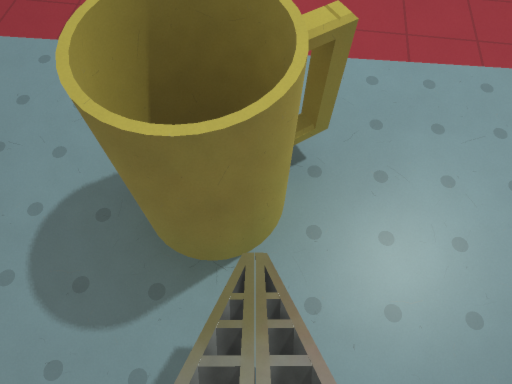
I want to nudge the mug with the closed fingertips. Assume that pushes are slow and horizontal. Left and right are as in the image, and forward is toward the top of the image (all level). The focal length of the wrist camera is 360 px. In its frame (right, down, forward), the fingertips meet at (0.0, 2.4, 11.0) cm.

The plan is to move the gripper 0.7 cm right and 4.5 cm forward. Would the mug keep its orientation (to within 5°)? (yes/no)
no

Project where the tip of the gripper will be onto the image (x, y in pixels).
(274, 149)

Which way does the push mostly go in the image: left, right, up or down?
up

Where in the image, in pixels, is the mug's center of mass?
(220, 140)
